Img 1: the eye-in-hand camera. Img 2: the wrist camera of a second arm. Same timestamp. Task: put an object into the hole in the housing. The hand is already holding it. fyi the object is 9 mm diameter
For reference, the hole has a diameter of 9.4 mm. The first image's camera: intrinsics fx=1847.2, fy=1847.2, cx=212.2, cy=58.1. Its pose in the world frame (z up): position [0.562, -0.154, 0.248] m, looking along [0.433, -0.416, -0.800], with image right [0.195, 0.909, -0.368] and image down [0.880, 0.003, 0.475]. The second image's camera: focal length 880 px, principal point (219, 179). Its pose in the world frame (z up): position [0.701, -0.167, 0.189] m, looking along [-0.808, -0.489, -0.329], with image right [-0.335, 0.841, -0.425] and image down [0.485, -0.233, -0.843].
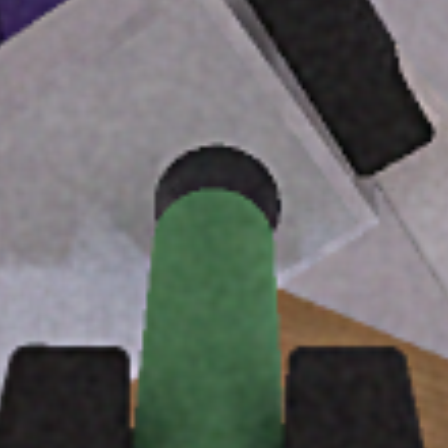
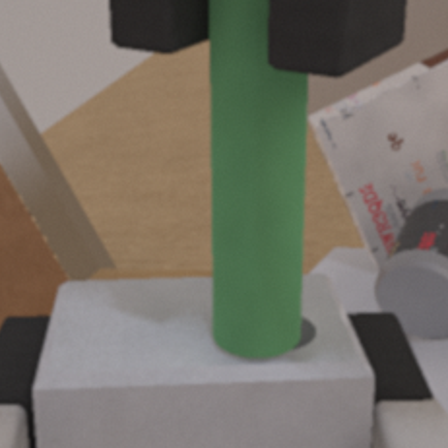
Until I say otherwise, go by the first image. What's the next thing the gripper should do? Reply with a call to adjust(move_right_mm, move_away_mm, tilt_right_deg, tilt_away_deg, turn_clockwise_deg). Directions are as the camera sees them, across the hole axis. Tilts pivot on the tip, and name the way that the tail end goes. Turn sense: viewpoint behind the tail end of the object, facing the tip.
adjust(-0.1, -2.9, -2, -3, 0)
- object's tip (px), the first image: (213, 245)
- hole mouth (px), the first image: (217, 205)
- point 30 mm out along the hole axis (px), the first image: (197, 369)
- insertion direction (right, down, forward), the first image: [0.04, -0.24, 0.97]
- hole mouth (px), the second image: (271, 330)
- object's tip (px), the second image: (256, 333)
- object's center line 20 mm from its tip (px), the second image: (258, 150)
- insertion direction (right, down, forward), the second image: [0.00, 0.95, 0.31]
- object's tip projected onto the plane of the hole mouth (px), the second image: (256, 340)
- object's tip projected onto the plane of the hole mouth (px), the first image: (213, 242)
